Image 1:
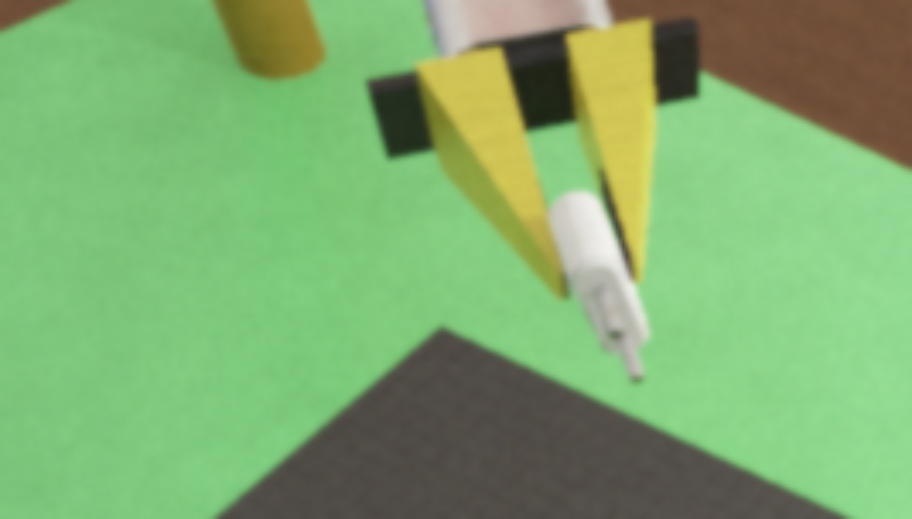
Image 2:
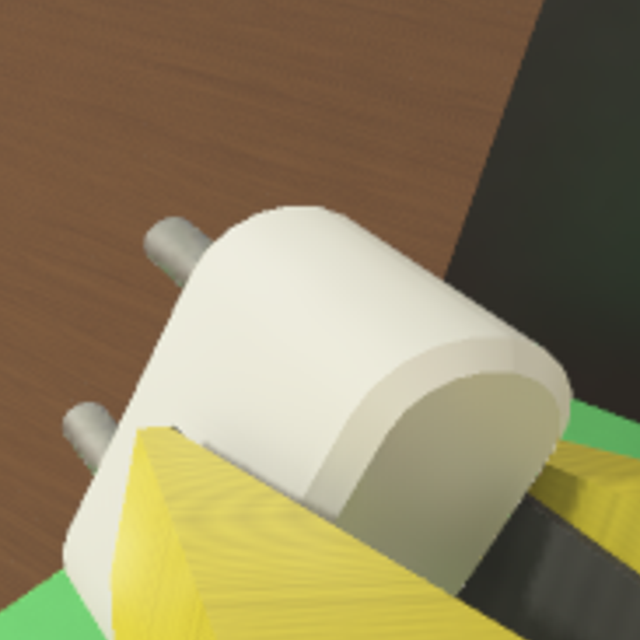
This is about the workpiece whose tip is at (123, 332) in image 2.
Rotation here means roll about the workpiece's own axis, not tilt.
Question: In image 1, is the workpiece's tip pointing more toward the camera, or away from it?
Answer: Toward
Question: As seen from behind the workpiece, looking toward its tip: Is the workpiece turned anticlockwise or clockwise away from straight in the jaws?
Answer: Clockwise
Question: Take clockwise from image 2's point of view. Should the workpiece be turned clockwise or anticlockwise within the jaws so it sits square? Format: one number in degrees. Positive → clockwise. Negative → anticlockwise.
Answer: -13
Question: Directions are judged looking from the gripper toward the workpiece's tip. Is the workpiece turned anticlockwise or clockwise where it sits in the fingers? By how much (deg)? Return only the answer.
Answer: Clockwise, 13°
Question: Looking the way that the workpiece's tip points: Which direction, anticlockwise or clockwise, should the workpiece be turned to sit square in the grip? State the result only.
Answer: Anticlockwise
